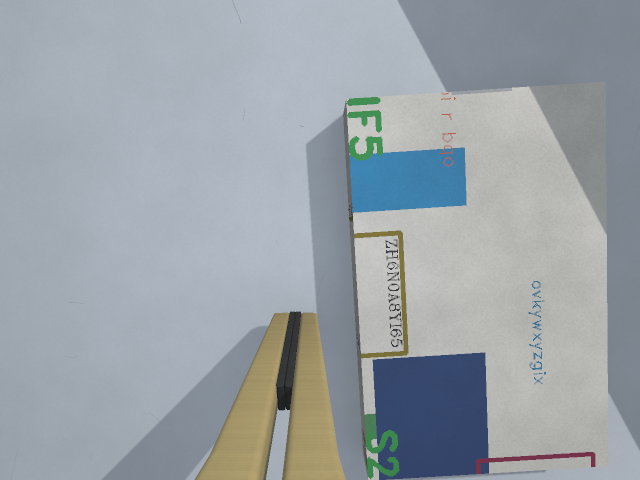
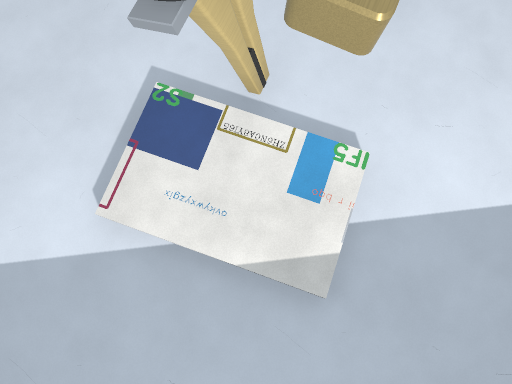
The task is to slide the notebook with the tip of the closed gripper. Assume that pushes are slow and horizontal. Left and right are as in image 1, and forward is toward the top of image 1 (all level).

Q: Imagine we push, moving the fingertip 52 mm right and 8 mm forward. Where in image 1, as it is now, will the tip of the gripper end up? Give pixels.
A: (424, 300)

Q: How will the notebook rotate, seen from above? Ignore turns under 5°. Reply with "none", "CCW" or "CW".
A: none
